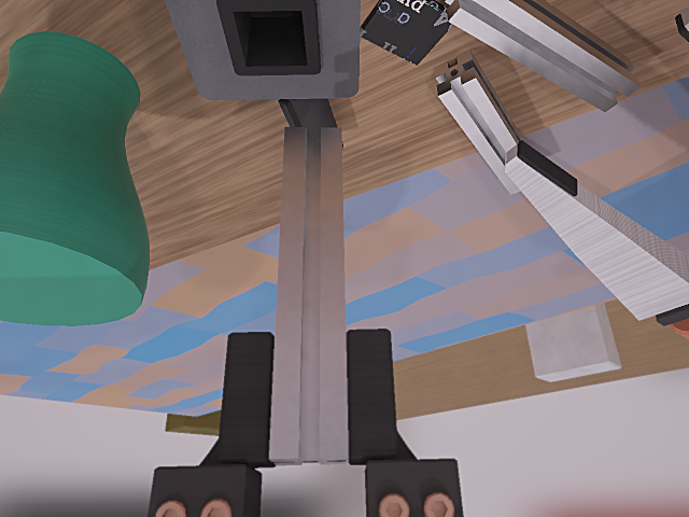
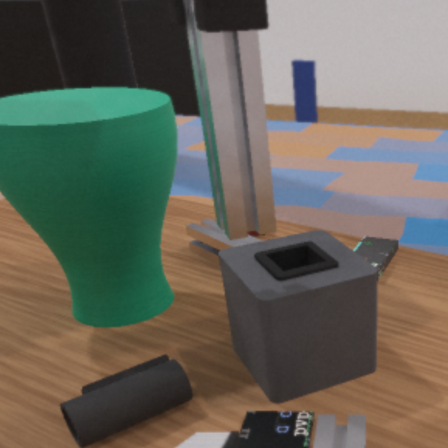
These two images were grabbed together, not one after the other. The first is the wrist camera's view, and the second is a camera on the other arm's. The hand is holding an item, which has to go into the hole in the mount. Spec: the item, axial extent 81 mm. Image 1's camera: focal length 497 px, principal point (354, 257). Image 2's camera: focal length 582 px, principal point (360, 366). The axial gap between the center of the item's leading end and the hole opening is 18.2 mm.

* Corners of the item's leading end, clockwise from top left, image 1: (284, 126), (341, 127), (340, 163), (288, 162)
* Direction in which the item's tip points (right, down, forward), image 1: [-0.03, -0.89, 0.46]
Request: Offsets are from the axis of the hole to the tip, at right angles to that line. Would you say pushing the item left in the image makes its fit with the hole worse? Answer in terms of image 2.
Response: Yes
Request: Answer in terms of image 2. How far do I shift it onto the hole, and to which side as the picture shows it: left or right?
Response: 16 mm to the right
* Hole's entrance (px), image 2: (295, 257)
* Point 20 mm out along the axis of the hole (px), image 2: (291, 203)
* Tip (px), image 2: (246, 228)
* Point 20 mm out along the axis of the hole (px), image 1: (268, 97)
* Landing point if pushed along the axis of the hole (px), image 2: (252, 280)
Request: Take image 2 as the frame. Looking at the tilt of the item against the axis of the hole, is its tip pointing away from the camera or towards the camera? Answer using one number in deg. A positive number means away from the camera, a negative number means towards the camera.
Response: 0
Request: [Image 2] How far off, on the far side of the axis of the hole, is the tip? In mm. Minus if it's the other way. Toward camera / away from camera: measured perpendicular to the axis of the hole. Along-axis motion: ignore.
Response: -16
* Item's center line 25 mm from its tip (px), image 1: (313, 223)
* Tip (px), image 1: (314, 145)
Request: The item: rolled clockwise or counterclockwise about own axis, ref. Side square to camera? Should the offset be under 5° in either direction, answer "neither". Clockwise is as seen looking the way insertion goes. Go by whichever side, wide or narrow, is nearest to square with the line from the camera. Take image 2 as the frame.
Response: Counterclockwise
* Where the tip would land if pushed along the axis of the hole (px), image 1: (314, 97)
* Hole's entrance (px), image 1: (272, 40)
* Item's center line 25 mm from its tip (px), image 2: (236, 146)
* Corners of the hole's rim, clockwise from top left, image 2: (265, 254), (307, 245), (326, 261), (283, 271)
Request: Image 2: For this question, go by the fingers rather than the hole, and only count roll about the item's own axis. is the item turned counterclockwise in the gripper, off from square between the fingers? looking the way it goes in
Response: no
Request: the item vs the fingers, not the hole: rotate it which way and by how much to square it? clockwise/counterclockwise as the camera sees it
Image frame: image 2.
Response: counterclockwise, 3°
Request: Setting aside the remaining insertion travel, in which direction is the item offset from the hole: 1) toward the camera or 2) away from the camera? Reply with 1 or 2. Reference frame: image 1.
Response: 2
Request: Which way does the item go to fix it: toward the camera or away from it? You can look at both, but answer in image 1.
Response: Toward the camera, 19 mm.
